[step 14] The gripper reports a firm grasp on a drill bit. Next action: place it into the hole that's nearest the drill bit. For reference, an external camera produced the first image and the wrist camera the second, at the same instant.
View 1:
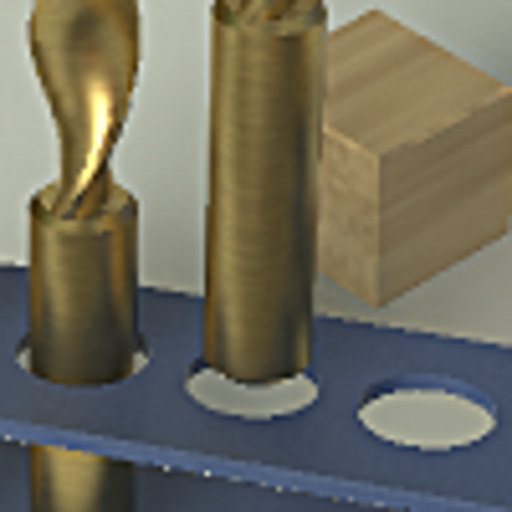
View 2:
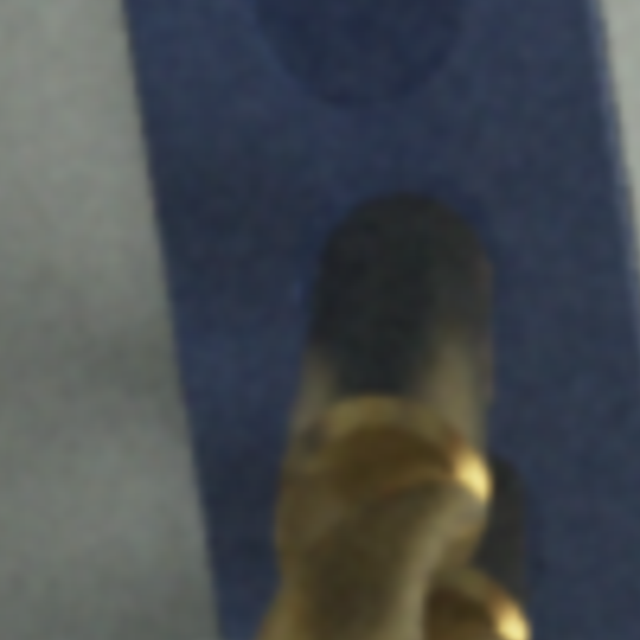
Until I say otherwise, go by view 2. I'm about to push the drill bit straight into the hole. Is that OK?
Yes. It's lined up and straight, so guide it straight in.
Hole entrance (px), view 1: [252, 380]
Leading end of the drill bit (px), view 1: [257, 363]
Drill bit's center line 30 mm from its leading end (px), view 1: [266, 84]
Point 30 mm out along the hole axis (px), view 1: [260, 103]
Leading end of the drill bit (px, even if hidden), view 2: [404, 273]
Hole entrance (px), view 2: [398, 272]
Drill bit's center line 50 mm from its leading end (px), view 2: [371, 597]
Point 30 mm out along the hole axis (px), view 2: [380, 444]
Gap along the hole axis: 2.3 mm
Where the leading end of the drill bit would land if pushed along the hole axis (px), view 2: [405, 261]
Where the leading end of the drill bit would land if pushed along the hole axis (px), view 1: [256, 384]
